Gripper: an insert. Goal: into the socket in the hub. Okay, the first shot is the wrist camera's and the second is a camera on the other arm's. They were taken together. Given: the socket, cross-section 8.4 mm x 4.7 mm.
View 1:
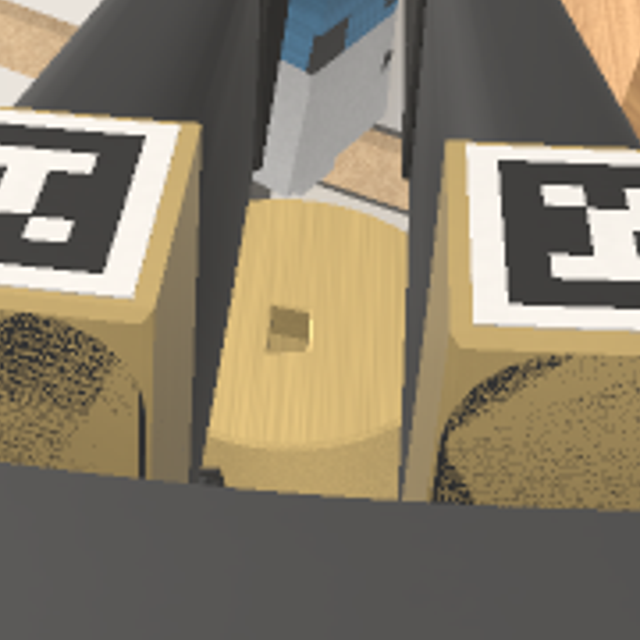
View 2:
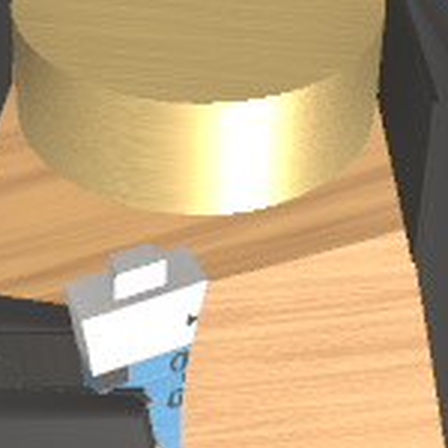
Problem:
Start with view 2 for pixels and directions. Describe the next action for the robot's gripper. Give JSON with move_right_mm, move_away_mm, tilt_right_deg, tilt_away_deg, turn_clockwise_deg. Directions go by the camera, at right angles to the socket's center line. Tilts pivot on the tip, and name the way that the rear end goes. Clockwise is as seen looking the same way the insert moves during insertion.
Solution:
{"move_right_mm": 4.8, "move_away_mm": -0.9, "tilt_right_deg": 0, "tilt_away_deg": -6, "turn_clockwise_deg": -33}
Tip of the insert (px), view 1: (302, 175)
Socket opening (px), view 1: (290, 328)
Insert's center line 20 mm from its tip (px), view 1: (331, 27)
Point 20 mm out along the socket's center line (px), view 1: (298, 204)
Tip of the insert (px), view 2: (135, 258)
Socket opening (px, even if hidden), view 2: (172, 97)
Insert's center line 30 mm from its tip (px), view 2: (134, 384)
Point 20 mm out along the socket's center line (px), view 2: (170, 217)
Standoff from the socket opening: 28 mm
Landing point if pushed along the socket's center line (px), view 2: (134, 93)
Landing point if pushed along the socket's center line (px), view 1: (289, 357)
